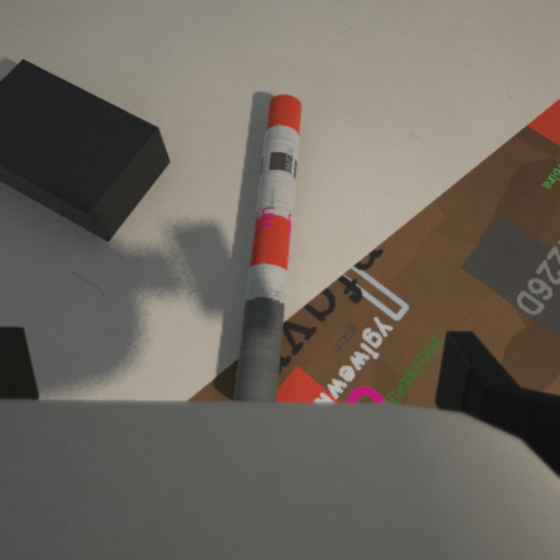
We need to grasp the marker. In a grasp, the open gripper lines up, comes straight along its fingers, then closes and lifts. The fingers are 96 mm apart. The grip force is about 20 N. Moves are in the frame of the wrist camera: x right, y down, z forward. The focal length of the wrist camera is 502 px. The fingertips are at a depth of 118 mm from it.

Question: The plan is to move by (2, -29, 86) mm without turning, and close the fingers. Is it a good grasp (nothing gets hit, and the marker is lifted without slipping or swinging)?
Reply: Yes.
